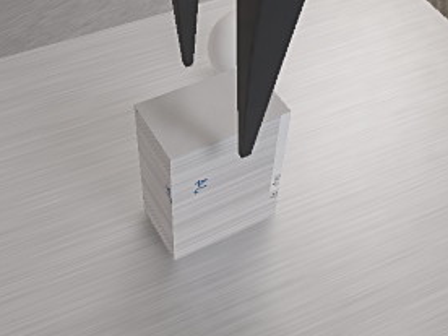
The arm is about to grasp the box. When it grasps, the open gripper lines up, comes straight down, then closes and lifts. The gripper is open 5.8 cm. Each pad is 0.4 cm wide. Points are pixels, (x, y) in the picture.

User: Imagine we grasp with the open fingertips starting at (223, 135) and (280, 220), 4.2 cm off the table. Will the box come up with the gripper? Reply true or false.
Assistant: false
